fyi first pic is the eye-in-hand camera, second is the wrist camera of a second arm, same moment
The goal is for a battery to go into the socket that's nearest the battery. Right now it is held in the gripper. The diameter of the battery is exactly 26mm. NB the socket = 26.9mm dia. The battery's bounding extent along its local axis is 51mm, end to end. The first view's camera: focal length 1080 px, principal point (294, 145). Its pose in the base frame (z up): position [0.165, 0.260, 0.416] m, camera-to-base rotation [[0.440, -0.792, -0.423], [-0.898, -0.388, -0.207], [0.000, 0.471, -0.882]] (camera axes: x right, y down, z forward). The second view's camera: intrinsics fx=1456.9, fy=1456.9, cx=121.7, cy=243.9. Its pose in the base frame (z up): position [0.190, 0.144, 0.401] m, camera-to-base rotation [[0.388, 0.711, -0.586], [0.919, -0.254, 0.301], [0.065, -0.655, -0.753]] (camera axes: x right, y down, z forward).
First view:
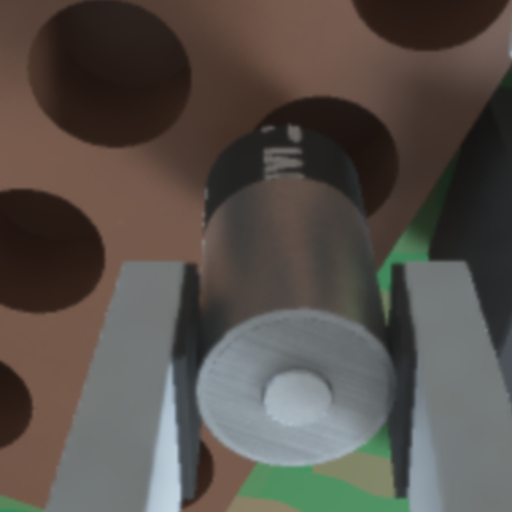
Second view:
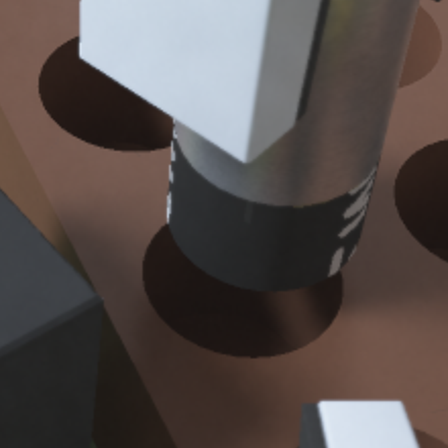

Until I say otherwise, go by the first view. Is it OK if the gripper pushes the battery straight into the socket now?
No. Swing the battery's back end 2.7° left, pivoting on its tip. Move the battery 6.6 mm right and 2.2 mm towards the camera. Then slide it straight in.
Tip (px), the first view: (282, 193)
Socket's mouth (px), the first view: (320, 166)
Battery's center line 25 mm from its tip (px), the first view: (288, 279)
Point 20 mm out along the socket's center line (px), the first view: (323, 229)
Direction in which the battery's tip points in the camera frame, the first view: [-0.05, -0.47, 0.88]
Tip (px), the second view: (263, 215)
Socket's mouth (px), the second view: (242, 276)
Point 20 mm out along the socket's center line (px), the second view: (263, 172)
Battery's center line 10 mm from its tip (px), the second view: (272, 165)
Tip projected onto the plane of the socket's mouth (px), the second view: (258, 240)
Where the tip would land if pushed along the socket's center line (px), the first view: (282, 178)
